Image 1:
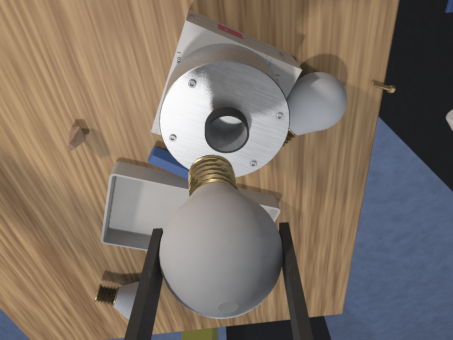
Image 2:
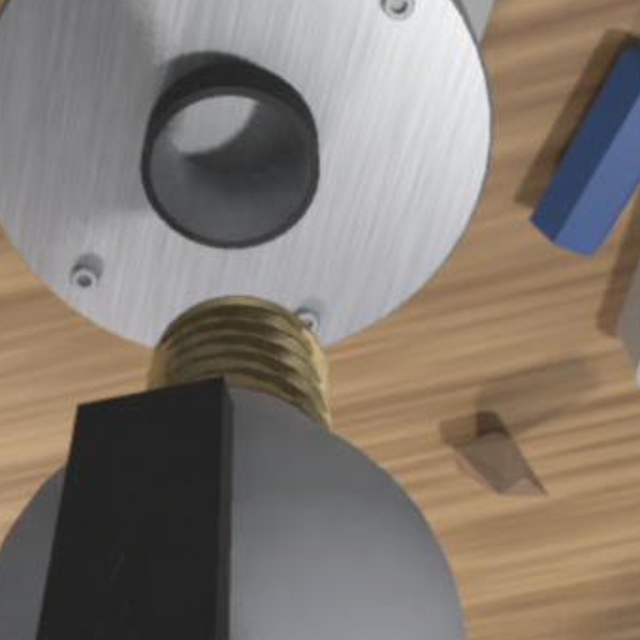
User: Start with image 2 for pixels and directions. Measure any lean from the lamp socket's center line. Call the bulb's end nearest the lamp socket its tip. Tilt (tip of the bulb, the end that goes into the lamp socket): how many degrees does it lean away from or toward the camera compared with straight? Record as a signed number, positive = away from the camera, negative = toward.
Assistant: 3.6°
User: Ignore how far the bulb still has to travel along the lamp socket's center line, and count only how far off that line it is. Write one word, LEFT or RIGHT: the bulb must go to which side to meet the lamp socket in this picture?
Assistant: LEFT
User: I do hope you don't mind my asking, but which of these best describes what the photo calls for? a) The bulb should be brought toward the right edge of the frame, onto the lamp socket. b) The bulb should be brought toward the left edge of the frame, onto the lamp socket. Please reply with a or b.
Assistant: b
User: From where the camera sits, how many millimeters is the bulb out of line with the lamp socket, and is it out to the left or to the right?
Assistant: 2.8 mm, to the right
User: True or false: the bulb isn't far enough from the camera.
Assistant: False
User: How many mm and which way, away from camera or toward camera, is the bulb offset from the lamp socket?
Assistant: 10.8 mm away from the camera.
